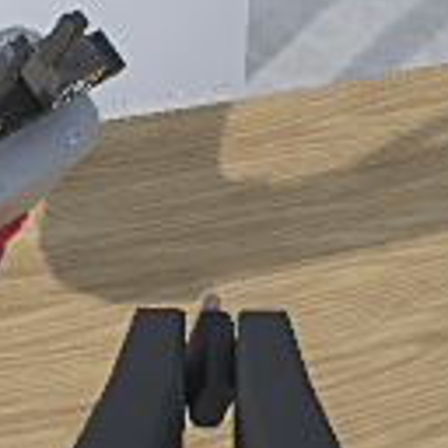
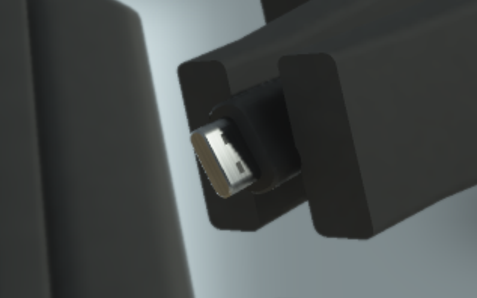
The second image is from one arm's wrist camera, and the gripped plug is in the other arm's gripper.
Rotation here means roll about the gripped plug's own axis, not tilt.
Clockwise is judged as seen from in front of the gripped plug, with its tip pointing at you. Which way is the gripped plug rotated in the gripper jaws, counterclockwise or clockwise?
counterclockwise
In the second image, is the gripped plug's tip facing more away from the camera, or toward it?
toward
